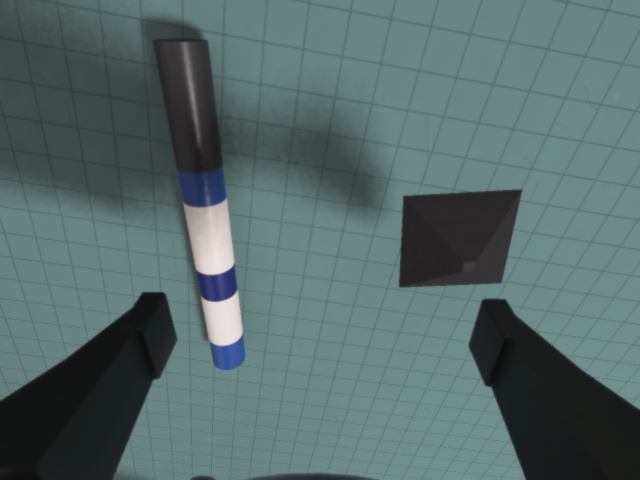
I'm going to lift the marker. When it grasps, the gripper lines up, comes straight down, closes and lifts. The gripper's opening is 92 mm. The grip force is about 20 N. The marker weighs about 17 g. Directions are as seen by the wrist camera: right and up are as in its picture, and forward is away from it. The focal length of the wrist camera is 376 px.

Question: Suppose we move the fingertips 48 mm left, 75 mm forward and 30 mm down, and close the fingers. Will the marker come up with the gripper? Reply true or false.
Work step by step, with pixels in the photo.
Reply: Open fingertips: (135, 345) and (316, 349)
Their height above the table: 4 mm
Way in: clear.
The fingers overlap it by 12 mm from their tips.
Width at the pads: 15 mm
Once gripped, the pads press on it head-on.
Weight: about 17 g
Center of mass: (210, 235), 67 mm horizontally from the middle of where it's gripped
The pads can hold that.
Answer: true
